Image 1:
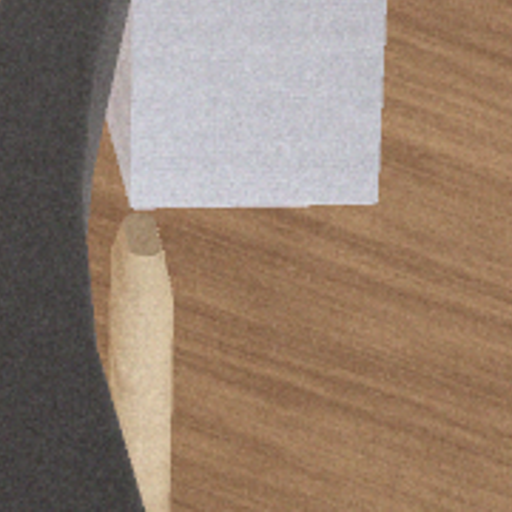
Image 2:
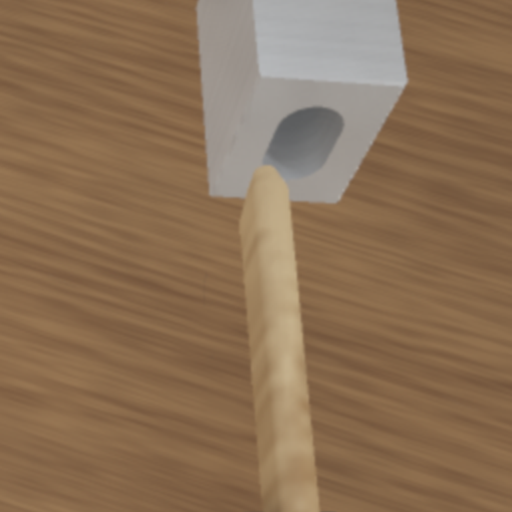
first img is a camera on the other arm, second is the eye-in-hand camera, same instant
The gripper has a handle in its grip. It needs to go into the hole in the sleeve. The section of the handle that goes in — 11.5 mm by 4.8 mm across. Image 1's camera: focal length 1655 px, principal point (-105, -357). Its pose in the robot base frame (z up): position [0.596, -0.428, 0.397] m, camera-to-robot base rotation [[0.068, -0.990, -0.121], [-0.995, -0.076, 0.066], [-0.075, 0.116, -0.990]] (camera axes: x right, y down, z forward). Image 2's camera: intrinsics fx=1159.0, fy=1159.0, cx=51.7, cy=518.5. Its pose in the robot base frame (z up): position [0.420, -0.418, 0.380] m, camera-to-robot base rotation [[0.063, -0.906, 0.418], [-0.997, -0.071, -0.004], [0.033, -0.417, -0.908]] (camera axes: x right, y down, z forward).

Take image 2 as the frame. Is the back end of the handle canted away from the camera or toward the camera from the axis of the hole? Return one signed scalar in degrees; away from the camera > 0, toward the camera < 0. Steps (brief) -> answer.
Leading end at (261, 181)
30 mm back along its center line: (278, 381)
If it were straight, that would be at (278, 381)
The difference has a component of 0.0 px away from the camera
At about 3.47 px/mm, that's 0.0 / 3.47 = 0.0 mm
Its back end leans asin(0.0 / 30) = 0° that way
Answer: 0

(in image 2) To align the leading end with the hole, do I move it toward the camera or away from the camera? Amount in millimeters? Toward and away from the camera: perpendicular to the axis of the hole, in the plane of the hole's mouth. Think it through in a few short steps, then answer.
Image 2: leading end at (261, 181), hole at (301, 145)
Image 1: leading end at (141, 234), hole at (221, 128)
Let g be the gap along the axis, d the offset away from image 2's camera, and s the offset to the right in image 2
s ≈ -5.9 mm
In image 2 it looks 3.7 mm out along the axis: 0.8 g + 0.6 d + 0.01 s = 3.7
In image 1 it looks 9.4 mm out along the axis: 0.89 g - 0.46 d + 0.07 s = 9.4
Solving: g = 8.4 mm, d = -5.0 mm
Answer: away, 5.0 mm

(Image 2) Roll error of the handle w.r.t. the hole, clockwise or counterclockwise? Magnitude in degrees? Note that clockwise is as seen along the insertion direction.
counterclockwise, 3°

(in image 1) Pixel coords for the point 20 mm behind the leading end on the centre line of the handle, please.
(139, 436)

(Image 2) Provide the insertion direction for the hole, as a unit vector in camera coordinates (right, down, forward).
[-0.01, -0.94, 0.34]

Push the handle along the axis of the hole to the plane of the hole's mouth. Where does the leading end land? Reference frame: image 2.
(256, 129)

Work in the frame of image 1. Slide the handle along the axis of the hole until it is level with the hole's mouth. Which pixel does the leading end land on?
(143, 145)
